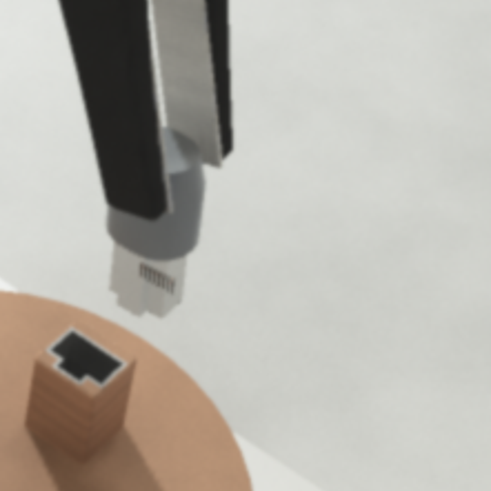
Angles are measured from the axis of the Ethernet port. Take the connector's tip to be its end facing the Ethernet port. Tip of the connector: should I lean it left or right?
Left.

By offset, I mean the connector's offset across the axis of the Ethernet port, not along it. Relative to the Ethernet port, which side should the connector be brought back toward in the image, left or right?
Left
